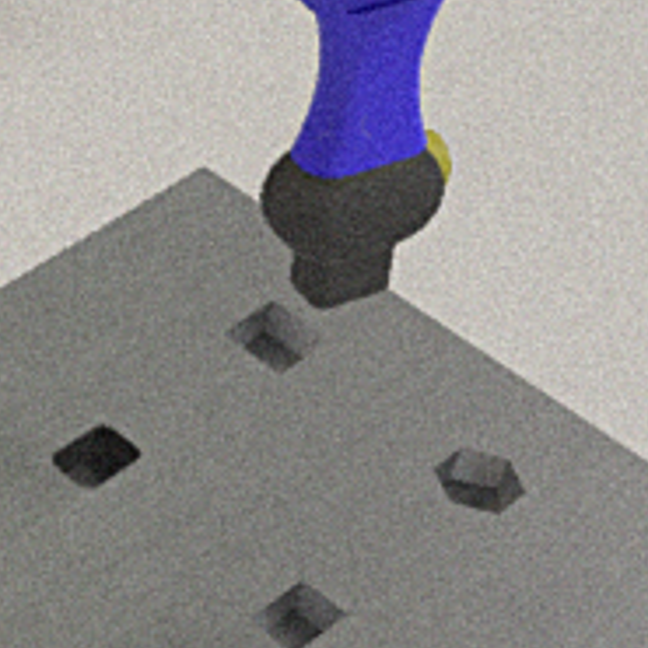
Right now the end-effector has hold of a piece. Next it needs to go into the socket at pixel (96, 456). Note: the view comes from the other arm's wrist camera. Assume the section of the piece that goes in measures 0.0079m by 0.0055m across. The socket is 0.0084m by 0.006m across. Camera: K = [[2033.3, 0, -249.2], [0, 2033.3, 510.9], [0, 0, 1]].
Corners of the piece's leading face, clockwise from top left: [284, 279], [359, 256], [393, 289], [316, 313]
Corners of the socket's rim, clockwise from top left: [47, 458], [103, 421], [145, 453], [88, 492]
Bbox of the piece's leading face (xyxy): [284, 256, 393, 313]
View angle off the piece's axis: 53 degrees
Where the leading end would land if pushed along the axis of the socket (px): [275, 508]

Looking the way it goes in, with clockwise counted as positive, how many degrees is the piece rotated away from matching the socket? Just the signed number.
+19

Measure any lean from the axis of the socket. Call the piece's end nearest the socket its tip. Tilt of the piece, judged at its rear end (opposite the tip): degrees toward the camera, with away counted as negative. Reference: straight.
-4°

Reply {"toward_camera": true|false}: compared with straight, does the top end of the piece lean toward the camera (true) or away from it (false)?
{"toward_camera": false}

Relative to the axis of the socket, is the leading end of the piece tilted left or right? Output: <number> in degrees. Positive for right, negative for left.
+6

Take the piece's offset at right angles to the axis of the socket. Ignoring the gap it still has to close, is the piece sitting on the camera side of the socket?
Yes

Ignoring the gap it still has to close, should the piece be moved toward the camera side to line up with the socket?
No

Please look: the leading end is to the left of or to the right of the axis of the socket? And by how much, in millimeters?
18.8 mm right

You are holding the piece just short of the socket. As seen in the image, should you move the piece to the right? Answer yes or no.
No
